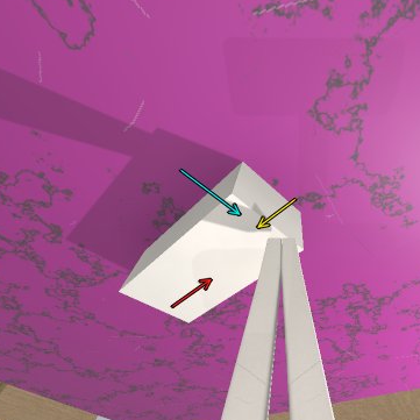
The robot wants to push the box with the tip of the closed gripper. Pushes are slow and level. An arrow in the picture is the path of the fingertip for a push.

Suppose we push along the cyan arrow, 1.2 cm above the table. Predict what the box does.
It slides, and turns clockwise by about 20° (seen from above).
